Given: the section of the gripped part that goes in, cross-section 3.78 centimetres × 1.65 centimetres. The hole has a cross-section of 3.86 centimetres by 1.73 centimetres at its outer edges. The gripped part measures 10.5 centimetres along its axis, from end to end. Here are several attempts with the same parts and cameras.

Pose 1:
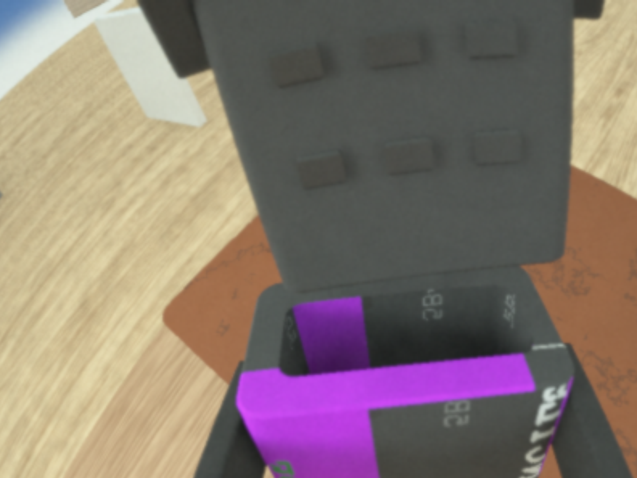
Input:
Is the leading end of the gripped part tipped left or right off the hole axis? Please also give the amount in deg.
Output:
right, 5 deg
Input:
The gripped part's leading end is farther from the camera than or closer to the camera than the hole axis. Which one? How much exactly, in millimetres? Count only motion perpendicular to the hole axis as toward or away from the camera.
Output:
farther, 2 mm

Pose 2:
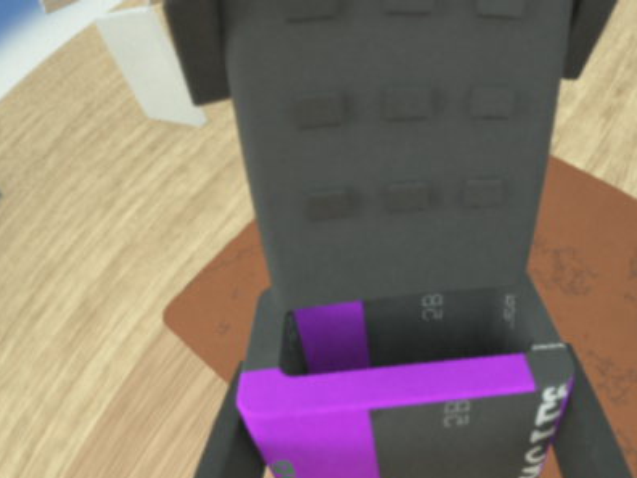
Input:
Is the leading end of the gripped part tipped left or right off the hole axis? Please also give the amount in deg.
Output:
left, 2 deg
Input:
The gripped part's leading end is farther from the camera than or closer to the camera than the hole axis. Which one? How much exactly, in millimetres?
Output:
farther, 6 mm

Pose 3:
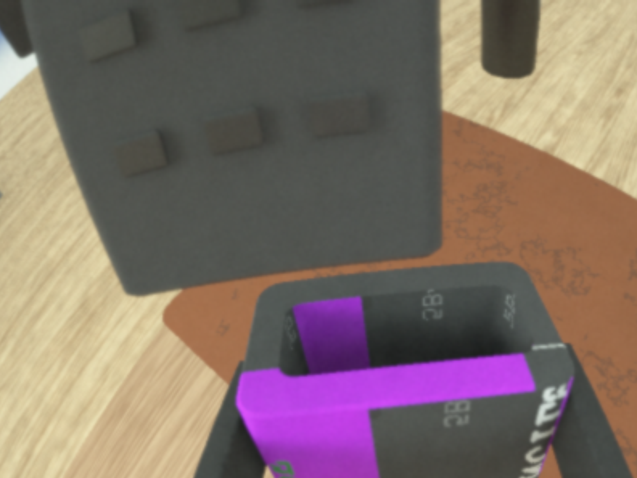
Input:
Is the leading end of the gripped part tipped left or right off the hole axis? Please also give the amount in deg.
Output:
0 deg
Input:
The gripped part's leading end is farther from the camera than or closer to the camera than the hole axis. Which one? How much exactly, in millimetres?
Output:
closer, 4 mm

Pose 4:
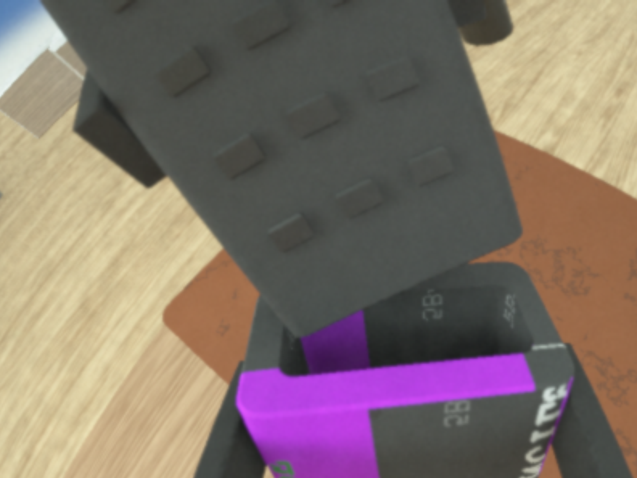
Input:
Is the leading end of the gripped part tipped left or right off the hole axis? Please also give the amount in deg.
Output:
right, 19 deg
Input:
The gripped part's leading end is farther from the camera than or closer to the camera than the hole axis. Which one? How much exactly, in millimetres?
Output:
farther, 7 mm
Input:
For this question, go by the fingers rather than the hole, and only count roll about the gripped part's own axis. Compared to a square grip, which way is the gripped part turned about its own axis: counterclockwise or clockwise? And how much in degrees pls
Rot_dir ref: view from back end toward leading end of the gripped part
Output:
0 deg
